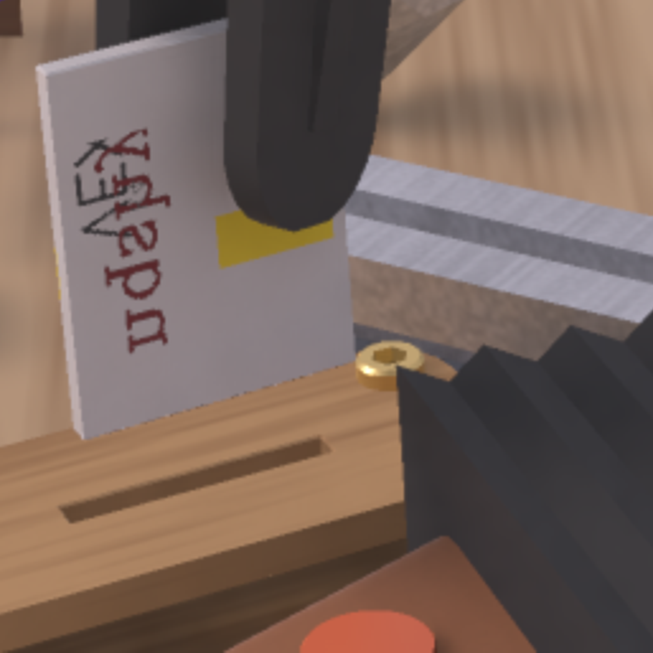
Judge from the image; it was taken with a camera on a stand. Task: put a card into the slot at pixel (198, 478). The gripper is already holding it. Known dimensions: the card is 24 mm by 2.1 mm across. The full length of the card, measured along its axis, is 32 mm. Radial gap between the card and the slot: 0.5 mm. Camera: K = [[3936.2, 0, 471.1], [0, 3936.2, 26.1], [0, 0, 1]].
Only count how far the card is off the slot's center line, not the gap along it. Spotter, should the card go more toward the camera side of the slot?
No

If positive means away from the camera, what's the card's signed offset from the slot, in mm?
-26.6 mm

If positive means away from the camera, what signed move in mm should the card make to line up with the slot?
+26.6 mm

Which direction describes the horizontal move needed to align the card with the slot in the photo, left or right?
Left

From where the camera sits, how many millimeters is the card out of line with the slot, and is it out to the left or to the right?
2.2 mm, to the right

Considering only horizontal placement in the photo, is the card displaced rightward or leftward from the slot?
It's displaced rightward.

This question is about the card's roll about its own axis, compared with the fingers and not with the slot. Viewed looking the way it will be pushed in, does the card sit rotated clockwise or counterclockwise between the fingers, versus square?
clockwise

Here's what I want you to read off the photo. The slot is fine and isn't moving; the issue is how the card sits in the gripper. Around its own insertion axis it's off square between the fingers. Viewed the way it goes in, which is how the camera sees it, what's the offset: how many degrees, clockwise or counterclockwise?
29.0 degrees clockwise

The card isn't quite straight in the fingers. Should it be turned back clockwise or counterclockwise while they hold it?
It should be turned back counterclockwise, 29.0 degrees.

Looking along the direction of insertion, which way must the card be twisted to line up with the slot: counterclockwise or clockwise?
clockwise
